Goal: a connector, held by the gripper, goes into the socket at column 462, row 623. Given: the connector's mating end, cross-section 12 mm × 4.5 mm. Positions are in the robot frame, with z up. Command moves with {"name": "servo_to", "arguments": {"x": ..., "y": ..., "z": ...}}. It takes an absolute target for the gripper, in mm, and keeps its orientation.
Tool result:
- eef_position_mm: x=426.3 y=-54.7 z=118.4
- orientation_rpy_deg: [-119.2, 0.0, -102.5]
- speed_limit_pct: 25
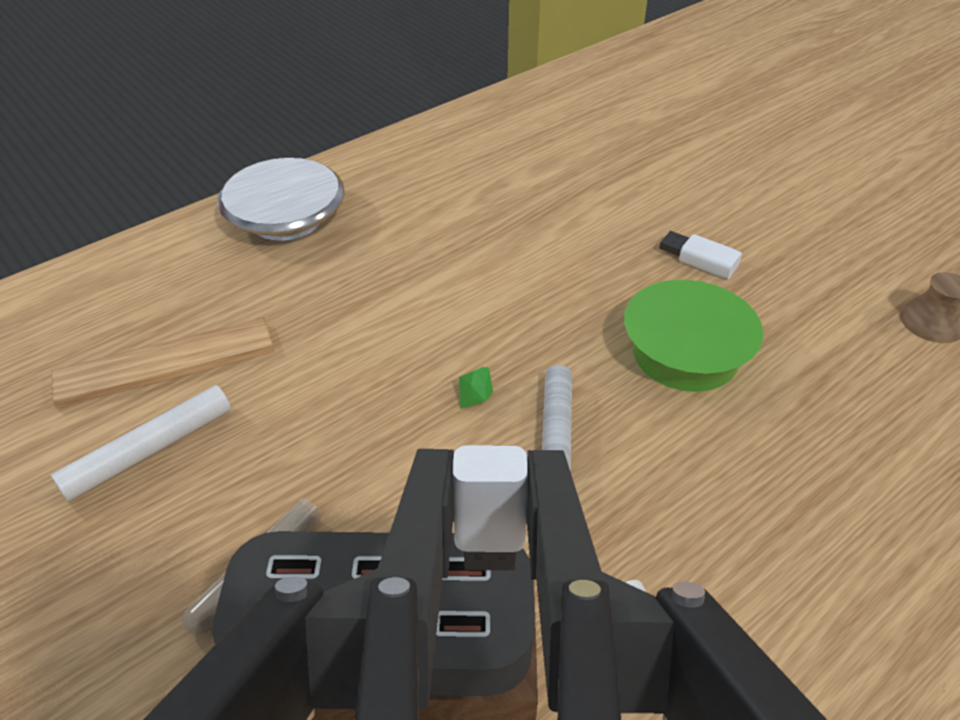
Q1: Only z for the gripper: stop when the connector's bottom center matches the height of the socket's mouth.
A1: {"name": "servo_to", "arguments": {"x": 426.3, "y": -54.7, "z": 86.1}}

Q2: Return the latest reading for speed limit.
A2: 25%
